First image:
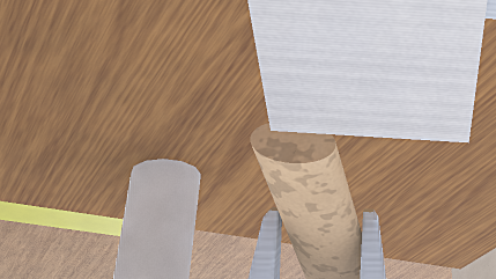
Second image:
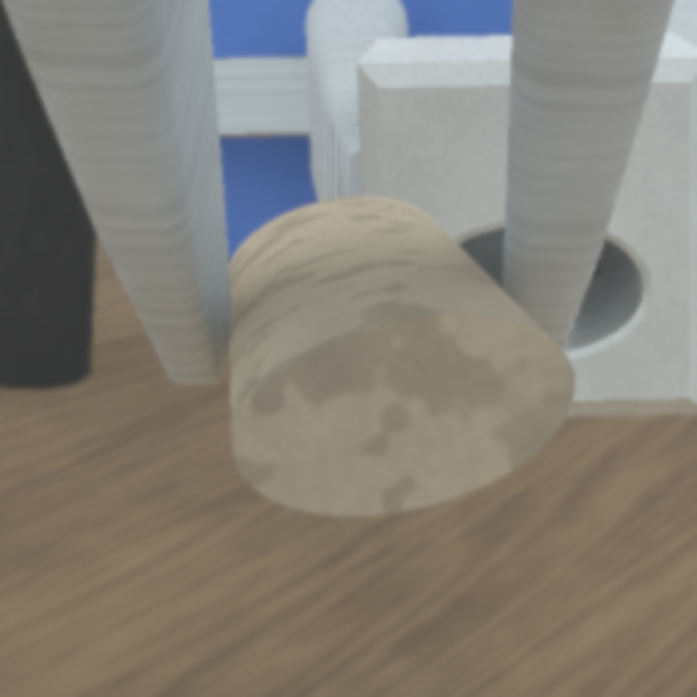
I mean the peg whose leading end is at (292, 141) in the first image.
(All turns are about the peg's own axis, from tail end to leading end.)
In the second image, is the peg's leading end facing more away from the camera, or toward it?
Away
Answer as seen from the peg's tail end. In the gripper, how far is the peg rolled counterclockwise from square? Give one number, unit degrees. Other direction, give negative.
15
